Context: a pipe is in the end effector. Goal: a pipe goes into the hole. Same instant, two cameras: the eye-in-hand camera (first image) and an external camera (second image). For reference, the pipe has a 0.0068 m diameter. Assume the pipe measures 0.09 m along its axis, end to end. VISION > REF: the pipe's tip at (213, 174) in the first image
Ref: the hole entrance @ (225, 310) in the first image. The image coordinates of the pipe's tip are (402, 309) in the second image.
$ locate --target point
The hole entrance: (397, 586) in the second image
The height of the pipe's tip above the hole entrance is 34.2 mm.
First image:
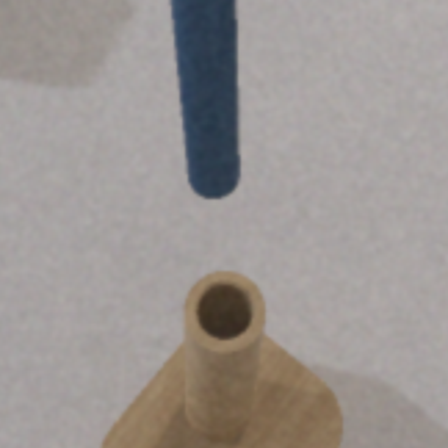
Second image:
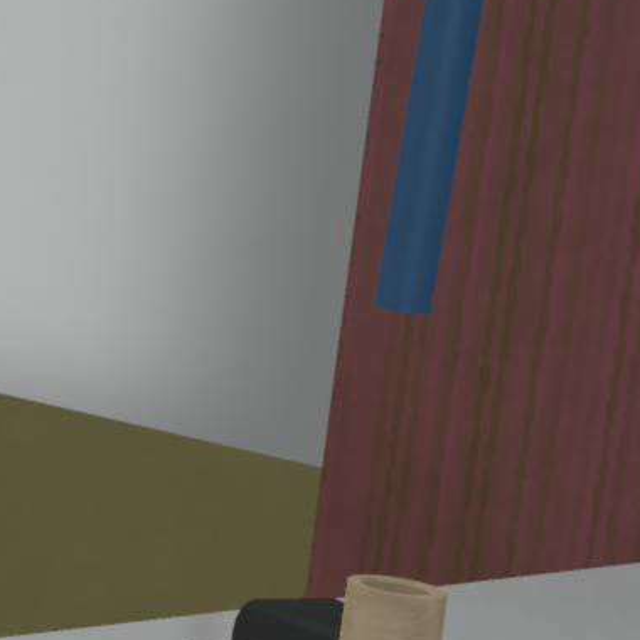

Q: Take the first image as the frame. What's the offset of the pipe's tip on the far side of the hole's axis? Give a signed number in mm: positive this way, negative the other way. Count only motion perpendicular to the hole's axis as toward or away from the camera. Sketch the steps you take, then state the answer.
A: The first image: tip at (213, 174), hole at (225, 310)
The second image: tip at (402, 309), hole at (397, 586)
Let g be the gap along the axis, d the offset away from the first image's camera, and s the offset to the right in the first image
s ≈ -2.3 mm
In the first image it looks 16.5 mm out along the axis: 0.34 g + 0.94 d + 0.02 s = 16.5
In the second image it looks 32.9 mm out along the axis: 0.98 g - 0.06 d + 0.17 s = 32.9
Solving: g = 34.3 mm, d = 5.2 mm
Answer: 5.2
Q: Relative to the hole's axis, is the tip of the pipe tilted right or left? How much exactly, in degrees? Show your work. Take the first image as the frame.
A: Tip at (213, 174)
30 mm back along its center line: (206, 56)
If it were straight, that would be at (217, 52)
The difference has a component of 10.5 px left
At about 9.11 px/mm, that's 10.5 / 9.11 = 1.2 mm
Its upper end leans asin(1.2 / 30) = 2° that way, so its tip points right
Answer: right, 2°
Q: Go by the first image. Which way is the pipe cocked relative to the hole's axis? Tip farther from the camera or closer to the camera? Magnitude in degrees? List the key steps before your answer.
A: If it were straight, the pipe would be seen about 26° from end-on
It's seen about 25° from end-on
Its upper end leans 26 - 25 = 1° closer to the camera, so its tip points farther from the camera
Answer: farther, 1°
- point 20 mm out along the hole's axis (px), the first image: (228, 256)
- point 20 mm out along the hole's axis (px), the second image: (419, 426)
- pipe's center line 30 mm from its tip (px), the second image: (443, 62)
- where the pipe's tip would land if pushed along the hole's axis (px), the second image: (364, 586)
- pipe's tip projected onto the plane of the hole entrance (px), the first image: (210, 277)
